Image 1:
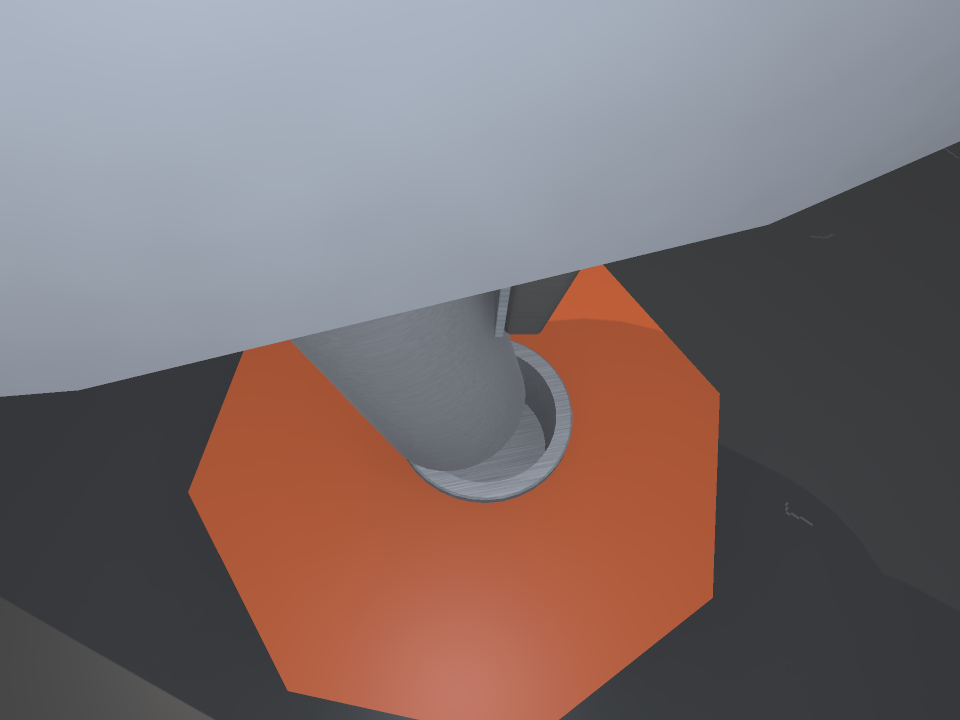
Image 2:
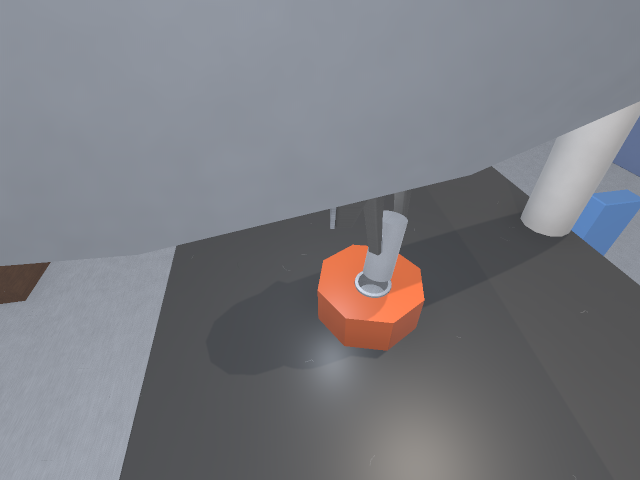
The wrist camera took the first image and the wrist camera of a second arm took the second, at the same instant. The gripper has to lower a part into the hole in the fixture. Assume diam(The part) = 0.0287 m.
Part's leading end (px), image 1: [451, 399]
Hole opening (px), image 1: [484, 412]
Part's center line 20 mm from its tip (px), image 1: [424, 353]
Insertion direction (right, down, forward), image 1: [-0.02, 0.44, 0.90]
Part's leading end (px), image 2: [377, 273]
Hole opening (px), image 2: [373, 282]
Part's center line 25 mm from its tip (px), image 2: [382, 251]
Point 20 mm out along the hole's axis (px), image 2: [375, 267]
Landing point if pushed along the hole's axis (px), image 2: [376, 278]
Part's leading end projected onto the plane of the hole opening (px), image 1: [451, 413]

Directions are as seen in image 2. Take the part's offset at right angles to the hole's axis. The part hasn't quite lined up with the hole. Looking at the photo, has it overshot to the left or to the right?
It has overshot to the right.

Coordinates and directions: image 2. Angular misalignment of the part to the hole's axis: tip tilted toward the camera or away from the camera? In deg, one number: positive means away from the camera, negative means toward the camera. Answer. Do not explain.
-11

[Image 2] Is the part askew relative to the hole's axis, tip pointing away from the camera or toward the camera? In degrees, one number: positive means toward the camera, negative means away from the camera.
11

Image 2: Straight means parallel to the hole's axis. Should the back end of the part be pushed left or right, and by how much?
Left, 5°

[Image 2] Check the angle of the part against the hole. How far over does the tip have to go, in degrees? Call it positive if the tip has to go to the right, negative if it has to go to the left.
+5°

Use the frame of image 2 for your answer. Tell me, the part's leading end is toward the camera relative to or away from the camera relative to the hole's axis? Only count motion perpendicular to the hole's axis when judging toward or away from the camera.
Away

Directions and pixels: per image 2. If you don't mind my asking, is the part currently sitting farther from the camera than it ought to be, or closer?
farther
